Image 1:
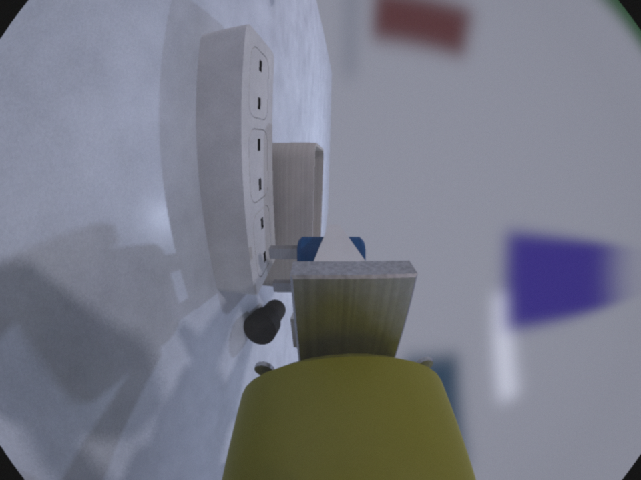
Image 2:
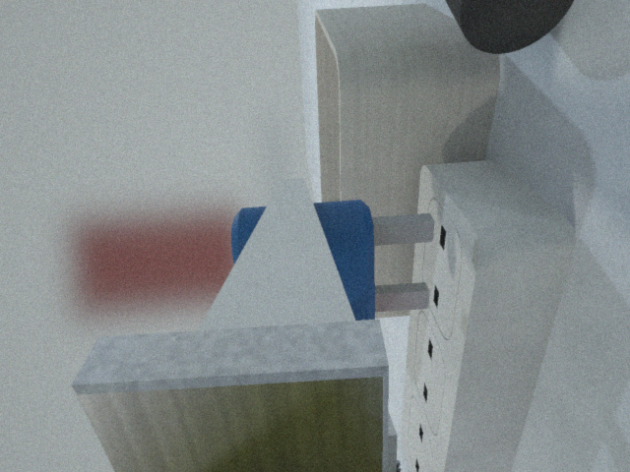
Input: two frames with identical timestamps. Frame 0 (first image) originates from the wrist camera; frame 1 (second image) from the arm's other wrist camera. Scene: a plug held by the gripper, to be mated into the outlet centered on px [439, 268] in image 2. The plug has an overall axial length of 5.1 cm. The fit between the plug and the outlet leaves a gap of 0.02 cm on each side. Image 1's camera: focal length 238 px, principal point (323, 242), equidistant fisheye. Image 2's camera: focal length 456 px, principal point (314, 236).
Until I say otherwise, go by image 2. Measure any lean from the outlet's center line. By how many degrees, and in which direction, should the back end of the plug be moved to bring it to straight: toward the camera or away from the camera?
4°, toward the camera

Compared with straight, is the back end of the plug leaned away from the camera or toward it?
Away from the camera

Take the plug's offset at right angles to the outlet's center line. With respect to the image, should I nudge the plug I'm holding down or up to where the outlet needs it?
down

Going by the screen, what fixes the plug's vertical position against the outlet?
Bring it lower

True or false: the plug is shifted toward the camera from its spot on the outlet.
True

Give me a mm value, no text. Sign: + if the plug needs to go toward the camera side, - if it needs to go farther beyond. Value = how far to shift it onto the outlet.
-17.8

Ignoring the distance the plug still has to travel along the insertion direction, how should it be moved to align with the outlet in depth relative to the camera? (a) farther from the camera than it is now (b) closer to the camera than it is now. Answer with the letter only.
a
